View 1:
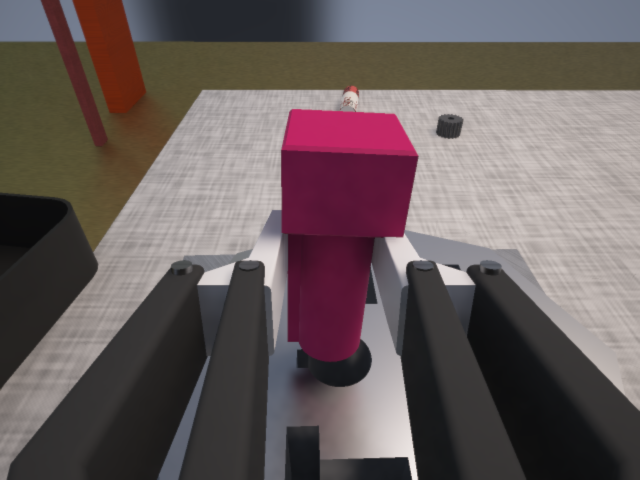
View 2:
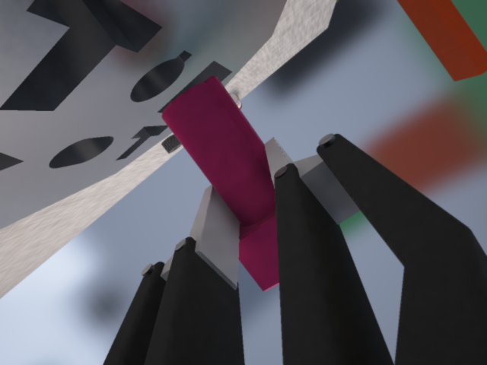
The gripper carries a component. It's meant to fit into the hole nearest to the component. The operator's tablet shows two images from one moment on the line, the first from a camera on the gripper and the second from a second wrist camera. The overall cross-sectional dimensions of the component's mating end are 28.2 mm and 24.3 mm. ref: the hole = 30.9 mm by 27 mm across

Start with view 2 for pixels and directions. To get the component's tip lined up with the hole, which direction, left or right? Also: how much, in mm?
left, 4 mm
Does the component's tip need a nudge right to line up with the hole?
no
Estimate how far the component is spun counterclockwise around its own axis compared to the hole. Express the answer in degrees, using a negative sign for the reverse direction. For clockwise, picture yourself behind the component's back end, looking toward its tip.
-2
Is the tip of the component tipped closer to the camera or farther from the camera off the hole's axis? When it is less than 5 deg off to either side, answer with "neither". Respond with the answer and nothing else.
closer
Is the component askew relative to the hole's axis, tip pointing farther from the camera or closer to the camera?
closer
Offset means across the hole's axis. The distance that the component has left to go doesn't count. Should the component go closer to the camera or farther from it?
Farther
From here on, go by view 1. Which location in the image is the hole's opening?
(338, 357)
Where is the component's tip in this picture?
(328, 339)
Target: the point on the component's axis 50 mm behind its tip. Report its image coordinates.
(337, 231)
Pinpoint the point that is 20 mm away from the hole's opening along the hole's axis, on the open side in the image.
(340, 326)
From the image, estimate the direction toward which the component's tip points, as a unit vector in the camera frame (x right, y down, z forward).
[-0.05, 0.84, 0.55]
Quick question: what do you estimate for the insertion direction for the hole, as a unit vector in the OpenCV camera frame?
[0.00, 0.78, 0.63]
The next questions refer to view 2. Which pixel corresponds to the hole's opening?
(158, 81)
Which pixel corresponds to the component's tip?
(184, 98)
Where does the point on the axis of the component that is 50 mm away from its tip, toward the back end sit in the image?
(253, 194)
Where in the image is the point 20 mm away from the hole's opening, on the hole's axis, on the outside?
(187, 119)
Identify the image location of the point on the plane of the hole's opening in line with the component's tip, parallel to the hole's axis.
(165, 74)
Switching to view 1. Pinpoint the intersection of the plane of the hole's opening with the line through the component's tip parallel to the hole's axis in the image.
(328, 358)
